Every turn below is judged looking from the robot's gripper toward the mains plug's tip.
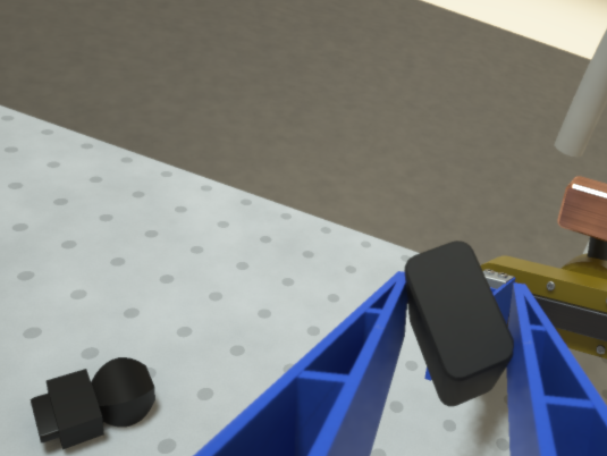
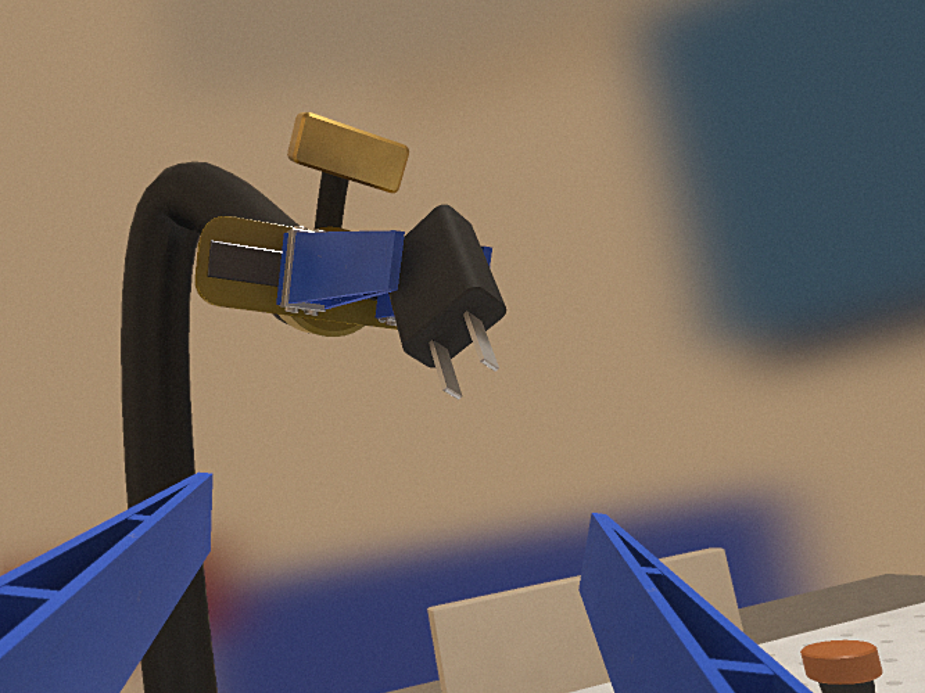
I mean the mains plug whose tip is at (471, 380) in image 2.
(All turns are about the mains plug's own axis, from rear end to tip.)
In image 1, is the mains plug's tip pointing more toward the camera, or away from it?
Away

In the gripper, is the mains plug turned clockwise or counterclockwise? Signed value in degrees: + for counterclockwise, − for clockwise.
28
